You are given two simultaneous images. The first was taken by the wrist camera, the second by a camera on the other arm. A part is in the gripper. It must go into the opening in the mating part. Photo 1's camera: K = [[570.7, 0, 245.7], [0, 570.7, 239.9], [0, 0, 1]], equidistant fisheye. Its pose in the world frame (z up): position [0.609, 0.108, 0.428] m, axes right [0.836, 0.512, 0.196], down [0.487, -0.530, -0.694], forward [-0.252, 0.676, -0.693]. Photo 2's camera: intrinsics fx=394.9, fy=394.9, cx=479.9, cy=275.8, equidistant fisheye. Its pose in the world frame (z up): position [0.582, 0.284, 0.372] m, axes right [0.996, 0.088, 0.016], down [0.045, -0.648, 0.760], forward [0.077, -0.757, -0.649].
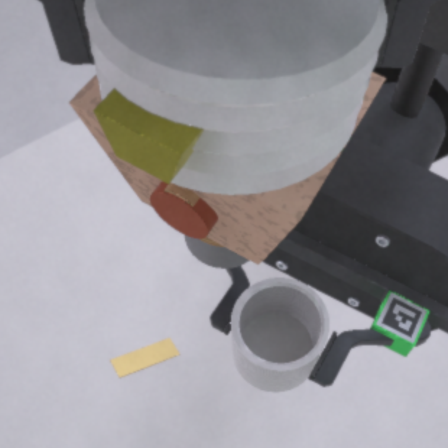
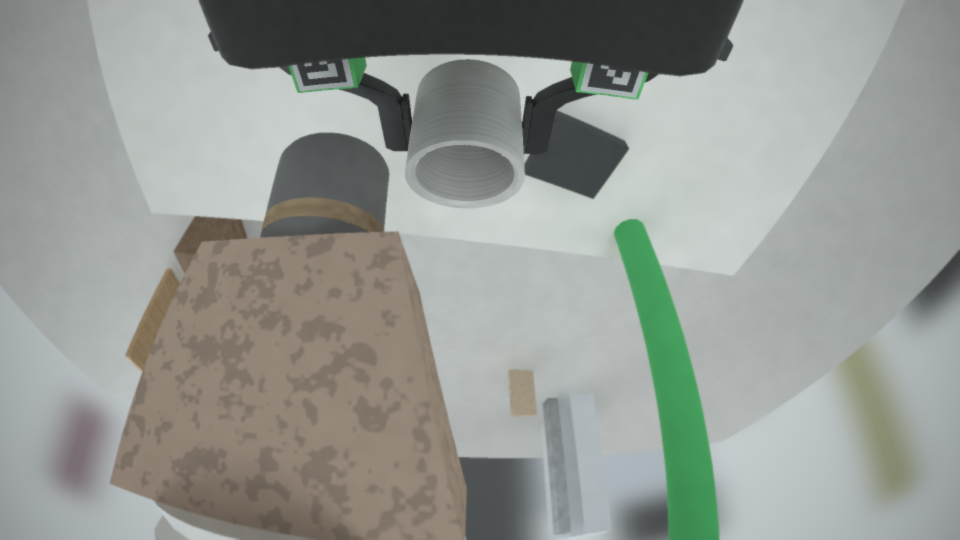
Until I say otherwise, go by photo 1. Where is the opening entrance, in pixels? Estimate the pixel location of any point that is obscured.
(280, 322)
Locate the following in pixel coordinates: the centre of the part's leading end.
(224, 234)
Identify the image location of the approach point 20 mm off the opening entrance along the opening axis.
(284, 299)
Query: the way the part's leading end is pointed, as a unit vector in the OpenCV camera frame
[-0.06, 0.46, 0.89]
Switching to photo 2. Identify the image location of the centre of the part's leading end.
(334, 167)
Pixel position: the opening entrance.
(464, 178)
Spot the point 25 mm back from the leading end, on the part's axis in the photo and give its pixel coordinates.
(318, 266)
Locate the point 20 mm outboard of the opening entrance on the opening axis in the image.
(461, 246)
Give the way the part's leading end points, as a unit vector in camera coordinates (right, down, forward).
[-0.03, -0.93, 0.36]
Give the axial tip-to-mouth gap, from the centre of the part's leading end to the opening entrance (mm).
7.3
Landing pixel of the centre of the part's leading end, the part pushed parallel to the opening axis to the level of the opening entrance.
(340, 143)
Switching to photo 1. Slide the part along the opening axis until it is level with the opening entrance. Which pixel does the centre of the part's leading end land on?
(224, 244)
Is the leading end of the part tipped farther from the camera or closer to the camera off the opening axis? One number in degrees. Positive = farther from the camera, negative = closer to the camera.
+0.5
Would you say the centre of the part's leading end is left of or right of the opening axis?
left
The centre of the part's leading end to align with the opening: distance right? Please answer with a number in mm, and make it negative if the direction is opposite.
+19.5
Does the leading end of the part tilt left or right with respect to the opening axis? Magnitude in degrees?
2.9 deg left
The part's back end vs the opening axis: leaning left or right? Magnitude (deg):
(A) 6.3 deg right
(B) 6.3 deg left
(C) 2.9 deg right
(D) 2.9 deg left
C
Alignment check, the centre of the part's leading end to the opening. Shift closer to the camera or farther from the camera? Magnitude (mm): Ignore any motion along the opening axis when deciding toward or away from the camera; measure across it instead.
27.6 mm closer
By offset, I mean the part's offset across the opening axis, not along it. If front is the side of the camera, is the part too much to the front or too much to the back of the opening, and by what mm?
Too much to the back, 27.6 mm.
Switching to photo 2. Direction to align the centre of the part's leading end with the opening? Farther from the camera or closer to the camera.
farther
